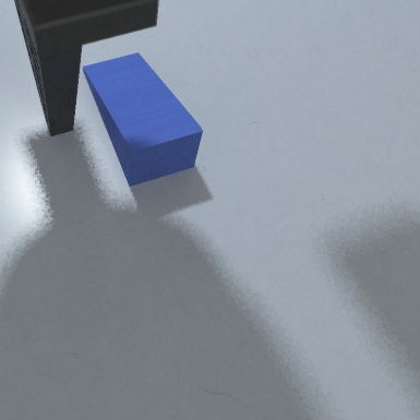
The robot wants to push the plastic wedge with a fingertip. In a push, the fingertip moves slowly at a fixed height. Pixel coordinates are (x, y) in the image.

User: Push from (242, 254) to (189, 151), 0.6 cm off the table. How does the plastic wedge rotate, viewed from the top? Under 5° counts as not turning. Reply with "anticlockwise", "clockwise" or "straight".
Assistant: anticlockwise
